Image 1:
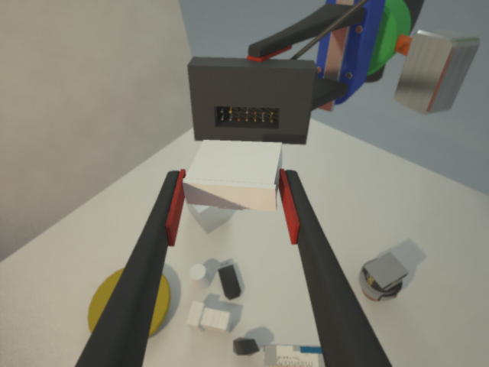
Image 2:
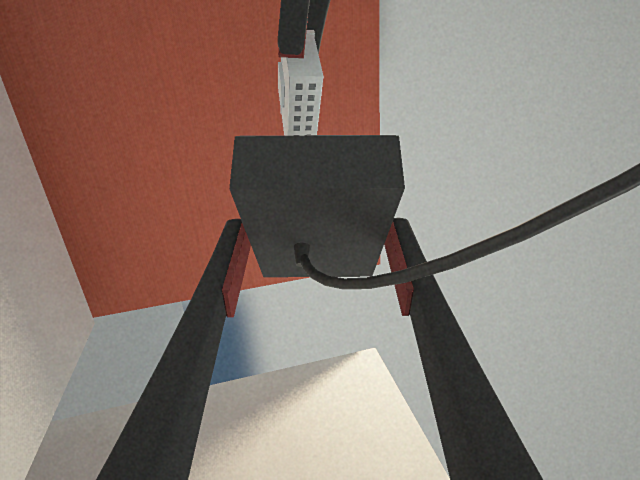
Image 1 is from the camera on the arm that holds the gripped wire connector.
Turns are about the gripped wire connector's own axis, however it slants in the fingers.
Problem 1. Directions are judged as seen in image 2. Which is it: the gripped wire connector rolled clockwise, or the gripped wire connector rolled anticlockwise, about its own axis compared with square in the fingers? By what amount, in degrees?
7° clockwise
